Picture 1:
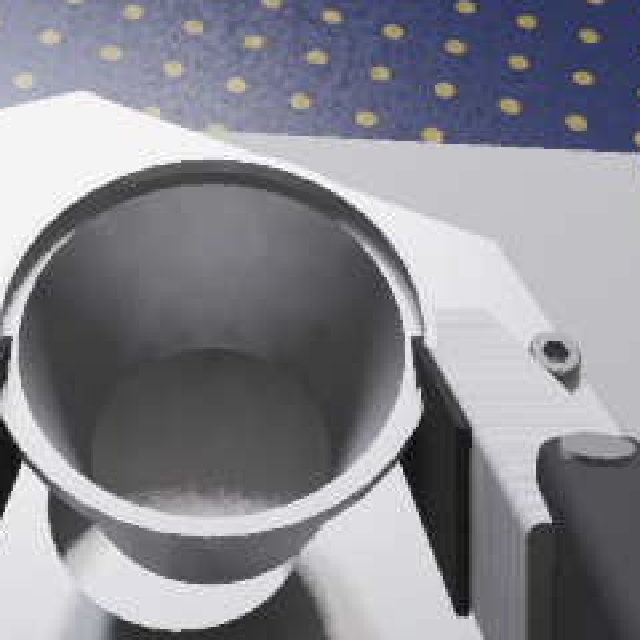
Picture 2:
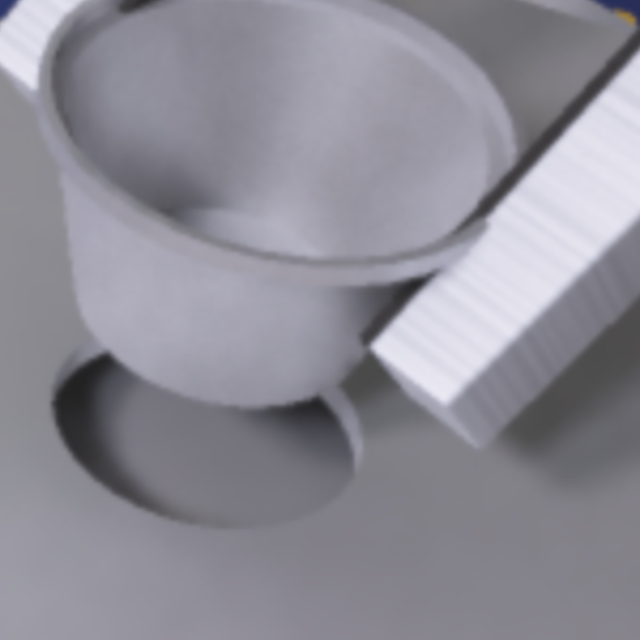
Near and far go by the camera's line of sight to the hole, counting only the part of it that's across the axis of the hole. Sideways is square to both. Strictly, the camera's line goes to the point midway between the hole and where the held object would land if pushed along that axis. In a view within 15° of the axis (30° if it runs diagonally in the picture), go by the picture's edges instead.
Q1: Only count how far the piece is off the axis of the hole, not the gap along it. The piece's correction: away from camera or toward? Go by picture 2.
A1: Toward the camera.
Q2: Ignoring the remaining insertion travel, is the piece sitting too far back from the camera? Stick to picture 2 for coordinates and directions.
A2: Yes.
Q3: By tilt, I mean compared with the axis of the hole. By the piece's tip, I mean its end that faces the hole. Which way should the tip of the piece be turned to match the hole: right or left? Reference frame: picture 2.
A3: Right
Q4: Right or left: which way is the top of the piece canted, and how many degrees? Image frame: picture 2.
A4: Right, 2 degrees
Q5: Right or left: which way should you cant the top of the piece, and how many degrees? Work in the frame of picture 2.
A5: Left, 2 degrees
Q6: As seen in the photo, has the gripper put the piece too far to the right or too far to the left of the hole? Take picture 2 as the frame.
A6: It has put it too far to the left.
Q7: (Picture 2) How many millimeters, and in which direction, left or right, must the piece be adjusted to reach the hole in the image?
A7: 1.2 mm, right
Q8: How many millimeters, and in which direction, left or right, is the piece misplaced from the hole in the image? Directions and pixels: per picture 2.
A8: 1.2 mm, left
